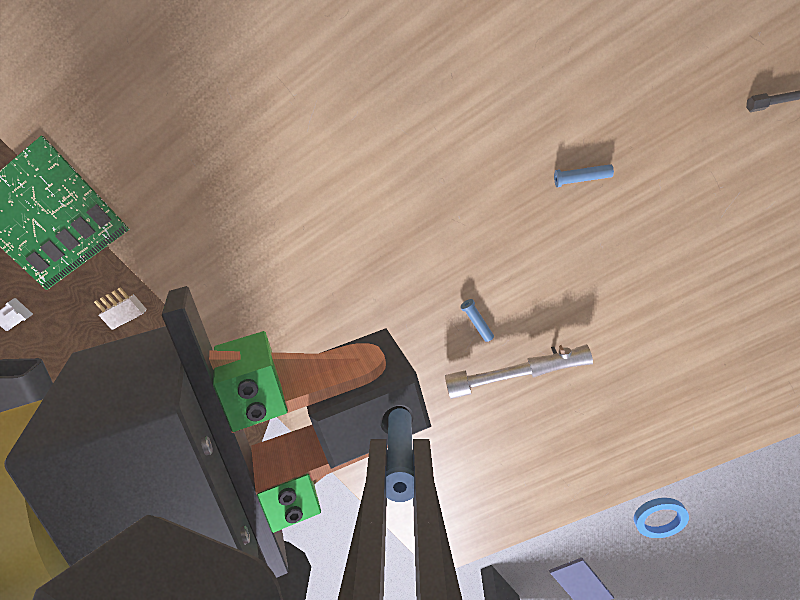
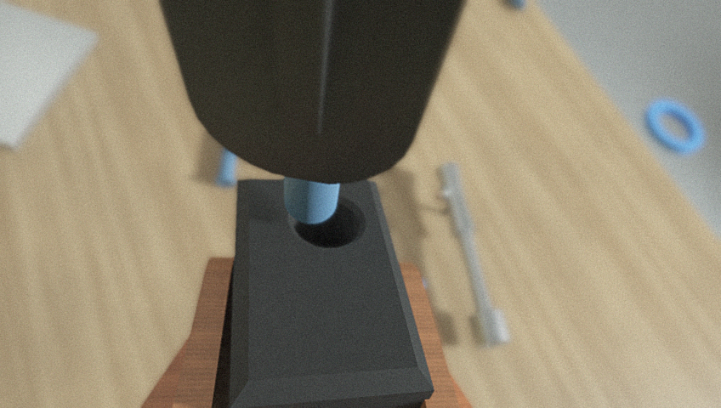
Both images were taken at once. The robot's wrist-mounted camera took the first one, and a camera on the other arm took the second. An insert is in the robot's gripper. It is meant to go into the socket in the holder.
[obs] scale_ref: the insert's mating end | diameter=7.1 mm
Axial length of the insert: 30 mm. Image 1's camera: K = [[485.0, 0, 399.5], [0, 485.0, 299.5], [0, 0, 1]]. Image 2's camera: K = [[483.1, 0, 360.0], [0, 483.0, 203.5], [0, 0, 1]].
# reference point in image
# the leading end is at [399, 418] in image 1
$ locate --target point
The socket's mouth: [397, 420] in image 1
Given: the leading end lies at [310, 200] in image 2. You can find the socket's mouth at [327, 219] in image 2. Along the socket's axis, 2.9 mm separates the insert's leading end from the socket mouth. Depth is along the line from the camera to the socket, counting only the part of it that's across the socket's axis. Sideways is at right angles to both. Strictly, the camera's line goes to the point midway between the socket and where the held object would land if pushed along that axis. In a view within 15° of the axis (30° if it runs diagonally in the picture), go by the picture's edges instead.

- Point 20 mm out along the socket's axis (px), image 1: [417, 460]
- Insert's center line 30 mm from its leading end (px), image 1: [399, 486]
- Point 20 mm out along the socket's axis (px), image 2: [346, 95]
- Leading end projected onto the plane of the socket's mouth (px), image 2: [309, 215]
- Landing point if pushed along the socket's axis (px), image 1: [397, 413]
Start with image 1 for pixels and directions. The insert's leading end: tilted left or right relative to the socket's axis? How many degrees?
Right, 15.5°
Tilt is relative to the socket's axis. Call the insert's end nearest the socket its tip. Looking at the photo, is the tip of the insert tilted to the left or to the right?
To the right.
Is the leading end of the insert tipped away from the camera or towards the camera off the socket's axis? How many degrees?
Away, 6.9°
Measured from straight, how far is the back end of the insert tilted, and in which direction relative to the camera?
6.9°, toward the camera
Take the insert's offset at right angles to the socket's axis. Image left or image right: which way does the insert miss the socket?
Image right
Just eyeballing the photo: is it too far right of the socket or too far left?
It's too far right.
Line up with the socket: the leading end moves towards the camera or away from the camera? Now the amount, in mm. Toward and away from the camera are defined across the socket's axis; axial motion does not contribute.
Away, 2.4 mm
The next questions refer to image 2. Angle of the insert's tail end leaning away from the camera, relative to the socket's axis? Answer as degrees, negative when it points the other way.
-16.9
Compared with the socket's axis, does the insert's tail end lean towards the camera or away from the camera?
Towards
